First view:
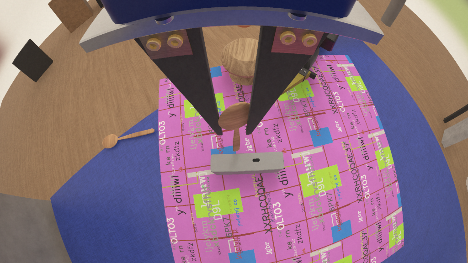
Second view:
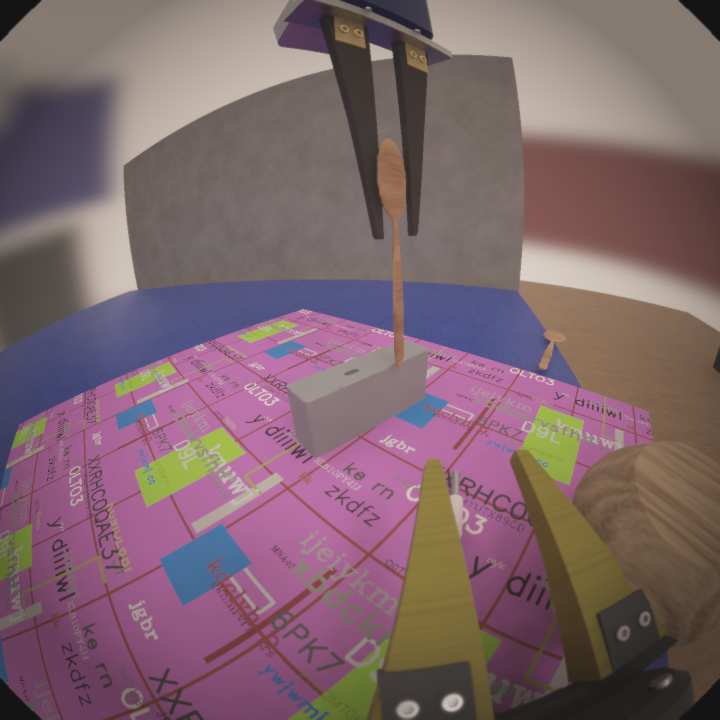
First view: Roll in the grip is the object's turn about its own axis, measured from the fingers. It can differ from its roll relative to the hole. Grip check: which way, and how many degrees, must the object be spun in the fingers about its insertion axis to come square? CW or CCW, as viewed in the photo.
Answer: CW 17°

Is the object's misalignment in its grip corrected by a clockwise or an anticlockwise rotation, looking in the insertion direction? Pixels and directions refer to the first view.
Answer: Clockwise

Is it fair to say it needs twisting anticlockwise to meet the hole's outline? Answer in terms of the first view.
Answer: No

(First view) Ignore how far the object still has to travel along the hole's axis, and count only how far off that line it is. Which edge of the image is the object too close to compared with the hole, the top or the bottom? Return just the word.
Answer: top

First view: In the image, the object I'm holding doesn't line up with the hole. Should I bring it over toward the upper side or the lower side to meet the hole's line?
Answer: lower

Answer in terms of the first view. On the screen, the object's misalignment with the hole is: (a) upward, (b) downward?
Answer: (a) upward

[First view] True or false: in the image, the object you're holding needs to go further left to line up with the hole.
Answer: False

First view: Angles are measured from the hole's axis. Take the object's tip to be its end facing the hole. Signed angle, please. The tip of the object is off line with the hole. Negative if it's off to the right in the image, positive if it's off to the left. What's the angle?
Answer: 2°

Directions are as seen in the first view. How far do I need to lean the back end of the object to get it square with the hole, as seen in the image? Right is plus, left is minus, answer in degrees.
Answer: -2°
